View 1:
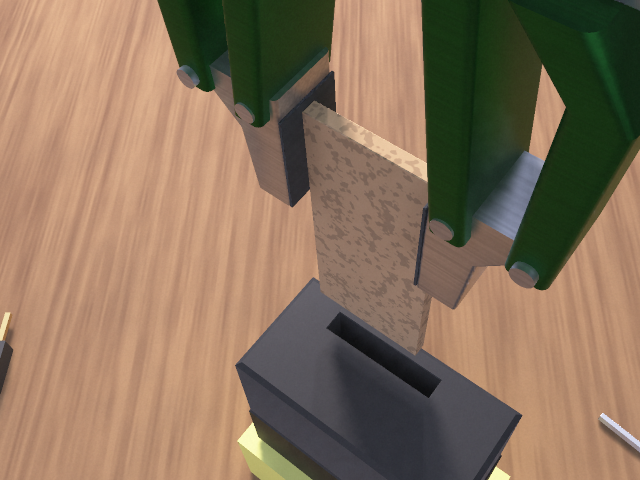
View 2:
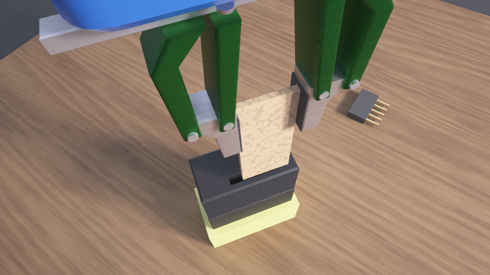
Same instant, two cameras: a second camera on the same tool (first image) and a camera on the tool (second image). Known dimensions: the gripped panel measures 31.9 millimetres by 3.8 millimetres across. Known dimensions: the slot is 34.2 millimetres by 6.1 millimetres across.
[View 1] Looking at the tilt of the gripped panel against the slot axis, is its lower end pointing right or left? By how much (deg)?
0 degrees
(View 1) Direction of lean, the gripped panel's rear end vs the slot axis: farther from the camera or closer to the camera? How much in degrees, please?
Closer, 1 degree
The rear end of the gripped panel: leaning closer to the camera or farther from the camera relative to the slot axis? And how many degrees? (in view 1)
Closer, 1 degree
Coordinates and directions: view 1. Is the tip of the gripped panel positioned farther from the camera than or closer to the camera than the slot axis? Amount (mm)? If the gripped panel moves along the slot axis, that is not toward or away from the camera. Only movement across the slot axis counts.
Farther, 7.0 mm
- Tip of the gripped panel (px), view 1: [370, 318]
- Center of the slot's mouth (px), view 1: [382, 353]
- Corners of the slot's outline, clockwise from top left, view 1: [340, 312], [441, 380], [428, 397], [327, 328]
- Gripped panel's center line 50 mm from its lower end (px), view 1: [373, 217]
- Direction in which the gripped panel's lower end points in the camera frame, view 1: [0.05, 0.53, 0.85]
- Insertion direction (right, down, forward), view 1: [0.04, 0.54, 0.84]
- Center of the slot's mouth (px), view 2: [252, 172]
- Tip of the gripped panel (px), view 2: [264, 169]
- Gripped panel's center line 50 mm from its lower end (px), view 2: [265, 127]
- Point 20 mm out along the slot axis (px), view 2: [252, 159]
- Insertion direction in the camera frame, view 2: [0.03, 0.51, 0.86]
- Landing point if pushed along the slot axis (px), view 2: [264, 174]
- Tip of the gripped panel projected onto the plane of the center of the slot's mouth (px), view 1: [370, 329]
